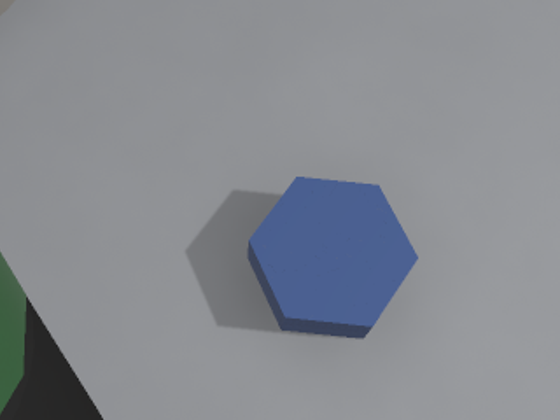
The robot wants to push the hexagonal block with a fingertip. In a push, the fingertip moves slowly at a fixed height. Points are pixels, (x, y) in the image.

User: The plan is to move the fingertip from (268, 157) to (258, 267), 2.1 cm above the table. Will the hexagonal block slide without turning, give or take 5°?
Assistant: No
